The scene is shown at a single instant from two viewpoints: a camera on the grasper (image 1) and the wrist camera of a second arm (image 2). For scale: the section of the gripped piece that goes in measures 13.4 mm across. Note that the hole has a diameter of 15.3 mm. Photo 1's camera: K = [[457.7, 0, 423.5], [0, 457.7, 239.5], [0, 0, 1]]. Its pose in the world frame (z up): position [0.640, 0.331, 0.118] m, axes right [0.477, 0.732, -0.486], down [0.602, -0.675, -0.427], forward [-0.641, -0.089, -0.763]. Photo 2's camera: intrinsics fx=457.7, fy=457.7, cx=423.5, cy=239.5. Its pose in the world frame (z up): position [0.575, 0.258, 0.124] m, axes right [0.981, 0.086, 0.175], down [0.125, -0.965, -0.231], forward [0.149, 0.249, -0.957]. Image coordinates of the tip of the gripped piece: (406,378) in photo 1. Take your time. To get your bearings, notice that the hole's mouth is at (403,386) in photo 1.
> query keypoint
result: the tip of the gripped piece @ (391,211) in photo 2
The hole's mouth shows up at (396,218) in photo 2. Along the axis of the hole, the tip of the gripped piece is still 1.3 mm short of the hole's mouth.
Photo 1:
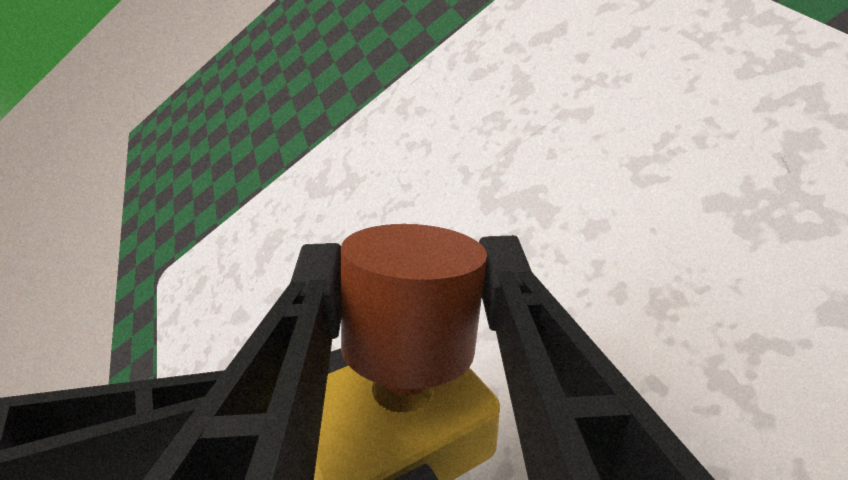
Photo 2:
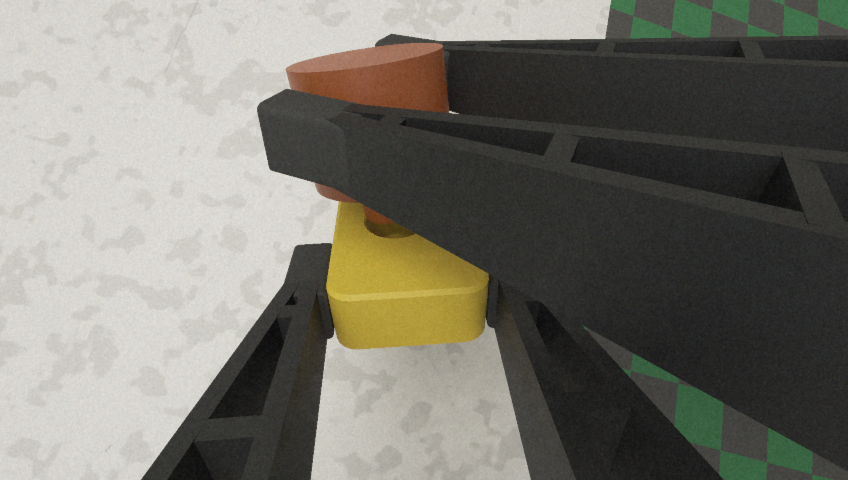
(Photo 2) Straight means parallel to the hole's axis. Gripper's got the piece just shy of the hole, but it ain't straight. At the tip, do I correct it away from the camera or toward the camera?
Away

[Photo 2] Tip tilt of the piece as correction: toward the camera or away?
As correction, the tip should be tilted 9° away from the camera.

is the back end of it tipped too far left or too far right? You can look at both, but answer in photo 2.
left

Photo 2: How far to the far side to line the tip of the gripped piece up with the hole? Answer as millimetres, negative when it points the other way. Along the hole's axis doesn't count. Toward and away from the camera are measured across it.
-1.4

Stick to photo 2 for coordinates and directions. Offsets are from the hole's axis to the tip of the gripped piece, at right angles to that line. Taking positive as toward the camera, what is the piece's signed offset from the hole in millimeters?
-1.4 mm

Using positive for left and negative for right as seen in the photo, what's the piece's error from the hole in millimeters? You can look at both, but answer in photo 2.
+1.0 mm

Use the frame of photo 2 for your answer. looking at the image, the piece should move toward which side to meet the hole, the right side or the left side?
the right side
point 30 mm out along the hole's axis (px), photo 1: (397,292)
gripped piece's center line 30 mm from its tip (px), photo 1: (412,273)
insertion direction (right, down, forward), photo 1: [0.02, 0.87, 0.50]
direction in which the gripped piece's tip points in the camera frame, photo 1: [-0.07, 0.93, 0.36]
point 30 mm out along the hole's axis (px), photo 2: (387,101)
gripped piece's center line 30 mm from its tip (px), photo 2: (370,88)
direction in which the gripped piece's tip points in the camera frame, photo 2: [0.12, 0.87, 0.48]
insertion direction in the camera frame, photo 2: [0.02, 0.79, 0.61]
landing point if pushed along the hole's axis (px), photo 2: (392,215)
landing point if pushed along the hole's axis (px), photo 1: (406,381)

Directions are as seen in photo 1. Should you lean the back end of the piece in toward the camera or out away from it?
toward

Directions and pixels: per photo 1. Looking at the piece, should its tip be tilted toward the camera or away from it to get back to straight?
away
